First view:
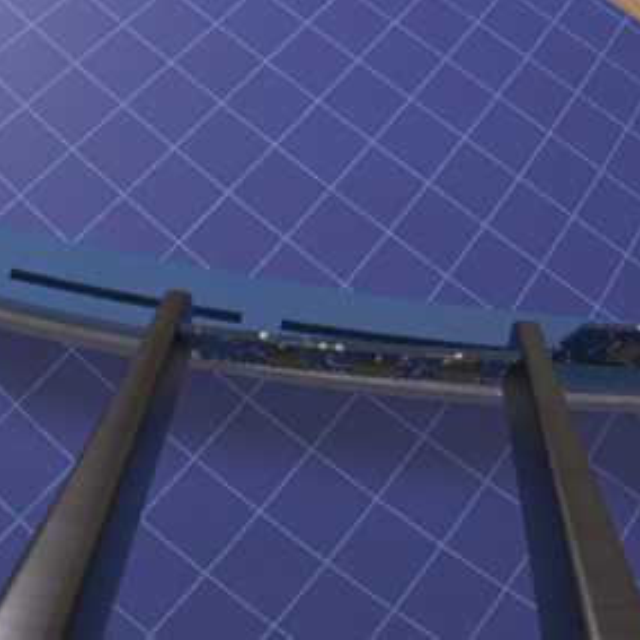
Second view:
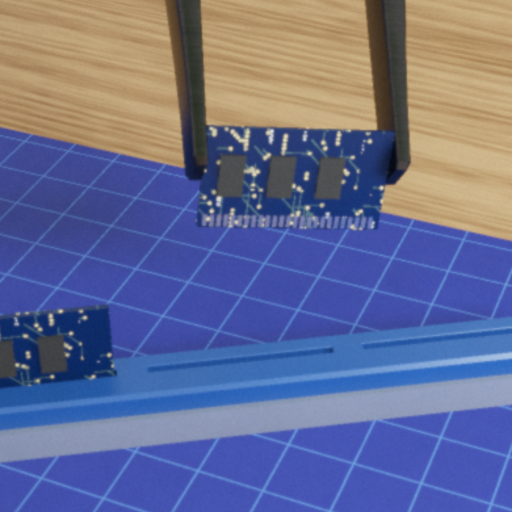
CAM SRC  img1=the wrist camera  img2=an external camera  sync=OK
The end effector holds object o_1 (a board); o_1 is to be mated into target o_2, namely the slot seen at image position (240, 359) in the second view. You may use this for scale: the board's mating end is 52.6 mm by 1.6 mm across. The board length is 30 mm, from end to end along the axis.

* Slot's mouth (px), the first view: (397, 340)
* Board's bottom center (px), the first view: (344, 371)
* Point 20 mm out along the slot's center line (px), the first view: (419, 314)
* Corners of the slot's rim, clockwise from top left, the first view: (281, 319), (507, 347), (507, 357), (280, 329)
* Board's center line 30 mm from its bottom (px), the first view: (351, 345)
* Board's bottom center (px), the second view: (287, 227)
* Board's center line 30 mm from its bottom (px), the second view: (301, 129)
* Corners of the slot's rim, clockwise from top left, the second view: (147, 366), (331, 346), (333, 351), (148, 371)
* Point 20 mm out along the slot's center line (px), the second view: (240, 304)
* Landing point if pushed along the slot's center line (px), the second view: (286, 315)
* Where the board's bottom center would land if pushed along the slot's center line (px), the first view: (318, 405)
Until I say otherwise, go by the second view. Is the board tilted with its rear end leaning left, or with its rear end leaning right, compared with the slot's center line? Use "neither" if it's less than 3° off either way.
Right
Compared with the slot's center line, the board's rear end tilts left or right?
Right
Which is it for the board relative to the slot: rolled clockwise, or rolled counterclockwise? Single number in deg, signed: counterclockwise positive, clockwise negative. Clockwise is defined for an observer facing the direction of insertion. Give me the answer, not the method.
0.8
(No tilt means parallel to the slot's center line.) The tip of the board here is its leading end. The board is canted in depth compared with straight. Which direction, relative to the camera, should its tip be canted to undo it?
Away from the camera
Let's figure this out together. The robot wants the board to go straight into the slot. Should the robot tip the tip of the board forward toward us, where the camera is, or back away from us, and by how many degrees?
Back away from us, 8.6 degrees.
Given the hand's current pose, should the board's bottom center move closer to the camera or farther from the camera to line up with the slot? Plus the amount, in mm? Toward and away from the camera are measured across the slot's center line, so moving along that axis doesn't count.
Closer, 20 mm
